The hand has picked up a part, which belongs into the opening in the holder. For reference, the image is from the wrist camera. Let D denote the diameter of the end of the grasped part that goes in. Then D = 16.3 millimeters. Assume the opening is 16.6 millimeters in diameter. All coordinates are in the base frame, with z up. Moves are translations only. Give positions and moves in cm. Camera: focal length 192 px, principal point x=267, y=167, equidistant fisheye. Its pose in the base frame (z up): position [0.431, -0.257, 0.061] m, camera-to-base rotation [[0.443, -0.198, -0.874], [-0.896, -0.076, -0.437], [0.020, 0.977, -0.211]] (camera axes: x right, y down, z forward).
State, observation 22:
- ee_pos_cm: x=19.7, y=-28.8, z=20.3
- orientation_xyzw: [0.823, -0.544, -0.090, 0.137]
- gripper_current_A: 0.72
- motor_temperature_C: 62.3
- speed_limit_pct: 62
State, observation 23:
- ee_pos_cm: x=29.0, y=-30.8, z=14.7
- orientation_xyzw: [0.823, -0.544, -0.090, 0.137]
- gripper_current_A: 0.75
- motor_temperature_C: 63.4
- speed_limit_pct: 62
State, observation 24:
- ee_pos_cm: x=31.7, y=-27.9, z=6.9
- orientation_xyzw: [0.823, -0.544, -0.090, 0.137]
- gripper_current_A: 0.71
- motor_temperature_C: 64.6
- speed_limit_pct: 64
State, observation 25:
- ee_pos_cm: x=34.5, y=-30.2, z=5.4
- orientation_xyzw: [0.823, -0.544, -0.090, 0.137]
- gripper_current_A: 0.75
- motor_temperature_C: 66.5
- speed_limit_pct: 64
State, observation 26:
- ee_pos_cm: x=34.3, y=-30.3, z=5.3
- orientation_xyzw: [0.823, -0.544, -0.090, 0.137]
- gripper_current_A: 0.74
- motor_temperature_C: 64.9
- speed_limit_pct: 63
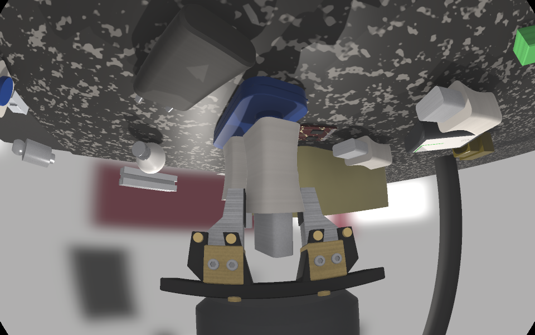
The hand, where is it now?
x=34.3, y=-30.3, z=5.3
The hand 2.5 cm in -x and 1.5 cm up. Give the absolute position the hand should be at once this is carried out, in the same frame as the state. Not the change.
x=31.8, y=-30.3, z=6.8
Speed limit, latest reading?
63%
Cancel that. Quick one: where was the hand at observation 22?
x=19.7, y=-28.8, z=20.3
